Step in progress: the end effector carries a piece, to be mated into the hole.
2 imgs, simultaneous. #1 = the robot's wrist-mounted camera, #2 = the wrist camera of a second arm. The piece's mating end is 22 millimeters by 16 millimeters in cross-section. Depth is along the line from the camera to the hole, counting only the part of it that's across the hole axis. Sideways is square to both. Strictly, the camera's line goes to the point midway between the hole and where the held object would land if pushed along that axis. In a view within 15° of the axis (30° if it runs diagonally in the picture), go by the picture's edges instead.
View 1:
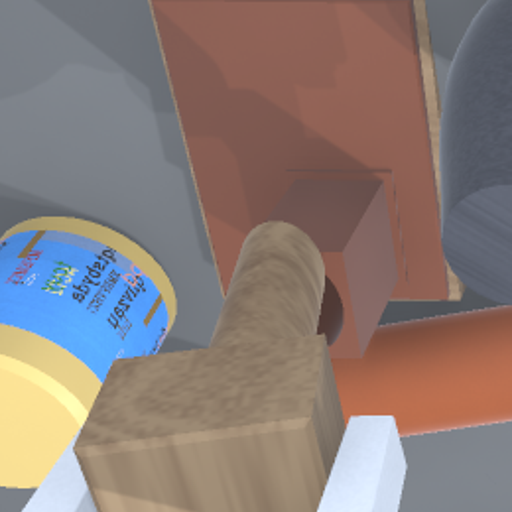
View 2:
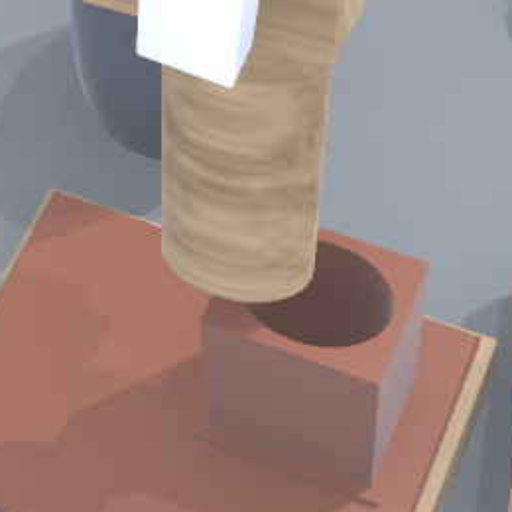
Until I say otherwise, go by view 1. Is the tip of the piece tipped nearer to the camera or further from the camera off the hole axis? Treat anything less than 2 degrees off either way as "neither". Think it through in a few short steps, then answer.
If it were straight, the piece would be seen about 36° from end-on
It's seen about 28° from end-on
Its back end leans 36 - 28 = 8° nearer to the camera, so its tip points further from the camera
=> Further
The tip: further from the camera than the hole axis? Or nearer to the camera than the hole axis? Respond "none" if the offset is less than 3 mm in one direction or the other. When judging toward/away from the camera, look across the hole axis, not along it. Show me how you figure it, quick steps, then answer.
View 1: tip at (283, 267), hole at (303, 306)
View 2: tip at (236, 260), hole at (315, 292)
Let g be the gap along the axis, d the offset away from view 1's camera, and s the offset to the right in view 1
s ≈ -7.4 mm
In view 1 it looks -5.1 mm out along the axis: 0.6 g + 0.8 d + 0.02 s = -5.1
In view 2 it looks 4.1 mm out along the axis: 0.49 g - 0.72 d + 0.5 s = 4.1
Solving: g = 3.2 mm, d = -8.6 mm
=> Nearer
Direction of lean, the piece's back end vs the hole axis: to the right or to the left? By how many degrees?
Right, 9 degrees
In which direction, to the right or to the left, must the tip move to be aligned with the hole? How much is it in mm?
Right, 7.4 mm
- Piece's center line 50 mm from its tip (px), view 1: (248, 408)
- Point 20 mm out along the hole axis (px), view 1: (272, 360)
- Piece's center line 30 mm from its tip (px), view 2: (243, 106)
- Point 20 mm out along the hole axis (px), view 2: (316, 217)
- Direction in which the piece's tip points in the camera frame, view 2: [0.02, 0.70, 0.71]
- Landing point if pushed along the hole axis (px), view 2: (237, 272)
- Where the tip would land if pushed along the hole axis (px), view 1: (288, 259)
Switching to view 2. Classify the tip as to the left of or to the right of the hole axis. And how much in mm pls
Left, 10.9 mm
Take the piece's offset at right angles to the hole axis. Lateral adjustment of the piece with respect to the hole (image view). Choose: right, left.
Right
